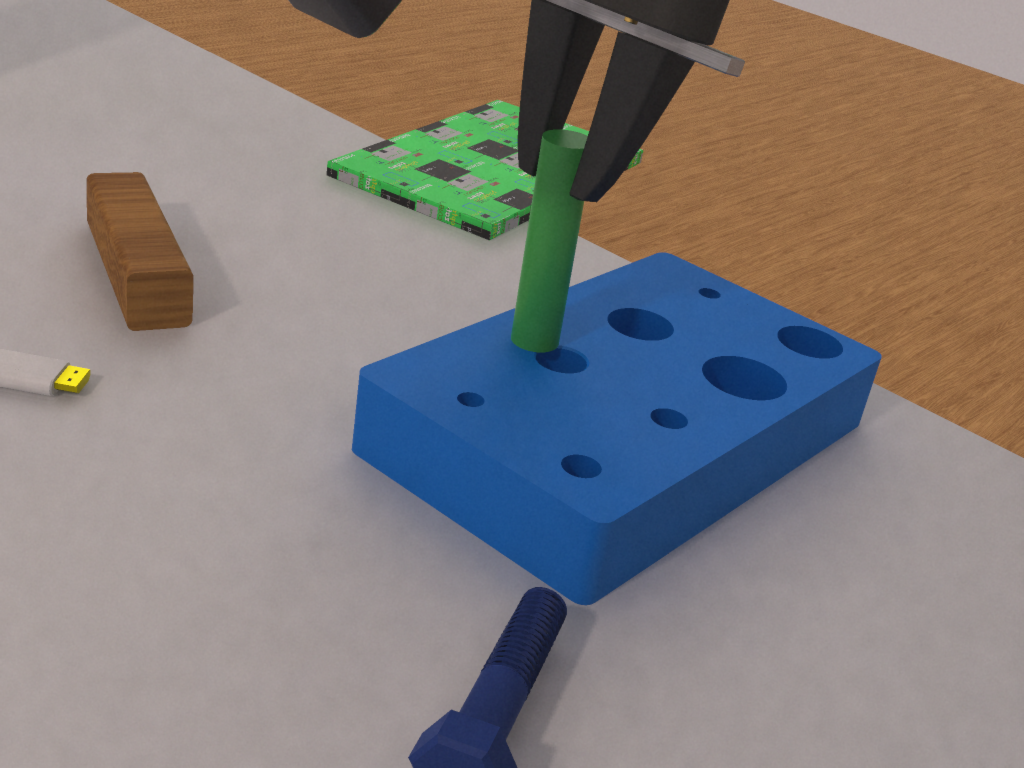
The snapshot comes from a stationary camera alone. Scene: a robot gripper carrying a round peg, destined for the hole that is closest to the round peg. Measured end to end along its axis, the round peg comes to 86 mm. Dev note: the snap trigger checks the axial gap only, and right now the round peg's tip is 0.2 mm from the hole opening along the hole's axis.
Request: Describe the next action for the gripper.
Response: Move the round peg 12.0 mm right and 11.0 mm towards the camera. Then push it straight in.
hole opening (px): [561, 359]
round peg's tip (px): [534, 340]
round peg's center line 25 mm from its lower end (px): [544, 285]
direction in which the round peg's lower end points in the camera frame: [-0.14, 0.86, 0.50]
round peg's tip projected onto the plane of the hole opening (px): [534, 340]
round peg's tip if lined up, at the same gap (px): [561, 358]
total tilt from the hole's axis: 1°
